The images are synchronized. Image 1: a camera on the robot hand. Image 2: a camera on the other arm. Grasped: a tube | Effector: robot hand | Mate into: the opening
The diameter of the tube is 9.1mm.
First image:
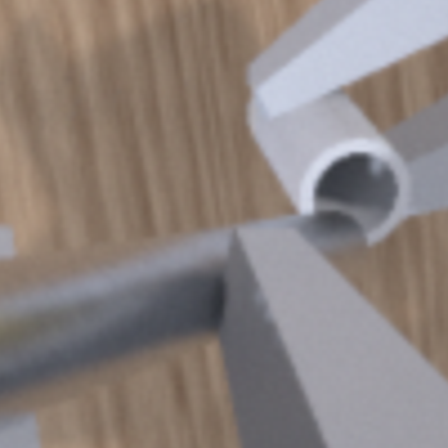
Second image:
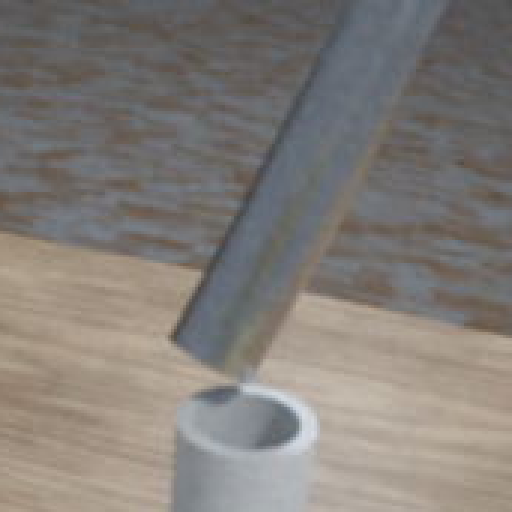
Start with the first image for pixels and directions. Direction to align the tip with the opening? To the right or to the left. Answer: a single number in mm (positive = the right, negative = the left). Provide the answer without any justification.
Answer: 3
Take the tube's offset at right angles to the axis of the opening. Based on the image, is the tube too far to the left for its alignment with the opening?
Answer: Yes
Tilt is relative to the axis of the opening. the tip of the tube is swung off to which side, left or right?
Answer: right
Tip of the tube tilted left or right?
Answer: Right
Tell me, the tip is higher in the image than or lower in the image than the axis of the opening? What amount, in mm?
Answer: Lower, 5 mm
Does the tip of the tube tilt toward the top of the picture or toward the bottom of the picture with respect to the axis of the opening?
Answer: Down
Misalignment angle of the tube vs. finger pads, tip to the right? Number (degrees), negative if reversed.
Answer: 28.7
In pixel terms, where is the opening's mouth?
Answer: [355, 194]
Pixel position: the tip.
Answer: [329, 249]
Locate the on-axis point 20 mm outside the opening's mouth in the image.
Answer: [402, 261]
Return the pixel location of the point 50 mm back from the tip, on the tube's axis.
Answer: [205, 285]
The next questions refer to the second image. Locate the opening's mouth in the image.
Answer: [247, 420]
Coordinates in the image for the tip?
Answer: [209, 361]
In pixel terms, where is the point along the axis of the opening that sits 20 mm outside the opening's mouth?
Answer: [265, 214]
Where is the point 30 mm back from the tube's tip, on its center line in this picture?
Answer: [357, 84]
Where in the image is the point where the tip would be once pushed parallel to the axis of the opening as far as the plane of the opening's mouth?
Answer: [207, 390]
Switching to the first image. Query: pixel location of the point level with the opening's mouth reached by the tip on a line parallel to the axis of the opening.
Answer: [323, 239]
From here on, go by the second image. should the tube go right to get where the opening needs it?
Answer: yes
